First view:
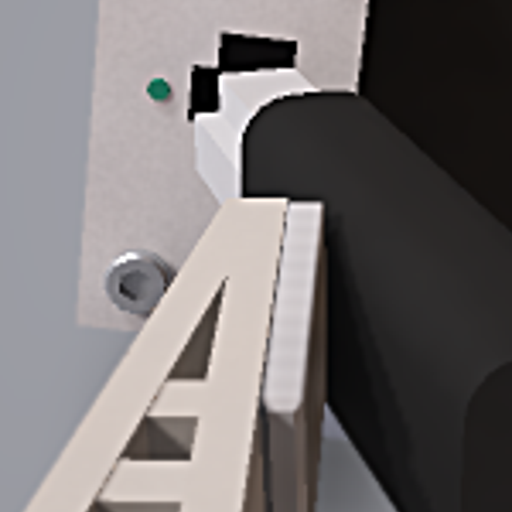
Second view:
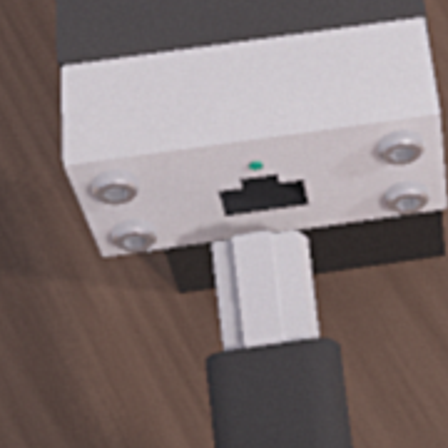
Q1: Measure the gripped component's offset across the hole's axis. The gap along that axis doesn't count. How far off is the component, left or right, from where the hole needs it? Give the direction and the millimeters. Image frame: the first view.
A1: 1.1 mm right
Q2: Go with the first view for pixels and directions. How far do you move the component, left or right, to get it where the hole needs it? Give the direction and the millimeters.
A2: 1.1 mm left
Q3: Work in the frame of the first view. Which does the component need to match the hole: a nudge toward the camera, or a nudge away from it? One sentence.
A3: It needs a nudge toward the camera.
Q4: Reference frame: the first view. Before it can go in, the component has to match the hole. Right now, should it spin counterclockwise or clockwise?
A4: clockwise
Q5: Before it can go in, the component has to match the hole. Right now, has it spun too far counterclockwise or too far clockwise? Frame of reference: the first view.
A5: counterclockwise
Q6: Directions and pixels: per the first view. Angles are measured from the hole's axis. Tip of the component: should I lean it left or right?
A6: Right.
